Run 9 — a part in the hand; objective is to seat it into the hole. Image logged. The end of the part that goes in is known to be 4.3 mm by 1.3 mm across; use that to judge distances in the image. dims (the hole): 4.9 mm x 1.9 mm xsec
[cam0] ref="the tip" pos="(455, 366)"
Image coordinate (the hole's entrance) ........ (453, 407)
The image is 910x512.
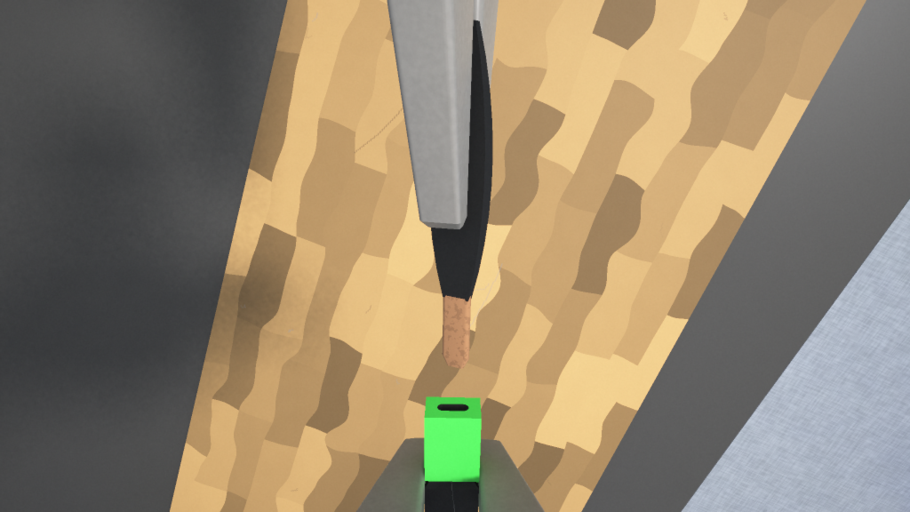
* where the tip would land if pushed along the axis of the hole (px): (454, 411)
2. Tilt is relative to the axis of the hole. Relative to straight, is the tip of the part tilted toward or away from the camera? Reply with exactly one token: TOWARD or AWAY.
TOWARD
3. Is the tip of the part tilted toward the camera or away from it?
toward
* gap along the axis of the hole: 8 mm
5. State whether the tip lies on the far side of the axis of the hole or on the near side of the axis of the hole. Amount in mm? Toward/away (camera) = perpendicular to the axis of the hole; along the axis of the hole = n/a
1 mm to the near side
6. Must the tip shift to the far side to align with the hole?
yes
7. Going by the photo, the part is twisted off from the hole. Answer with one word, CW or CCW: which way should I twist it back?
CCW
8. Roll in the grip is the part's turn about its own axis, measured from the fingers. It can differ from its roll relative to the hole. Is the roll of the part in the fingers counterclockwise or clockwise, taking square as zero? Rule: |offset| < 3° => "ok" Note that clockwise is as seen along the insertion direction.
clockwise
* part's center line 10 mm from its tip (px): (456, 303)
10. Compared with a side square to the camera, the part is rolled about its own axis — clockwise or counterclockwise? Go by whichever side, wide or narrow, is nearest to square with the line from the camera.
clockwise
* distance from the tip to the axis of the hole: 1 mm
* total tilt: 3°
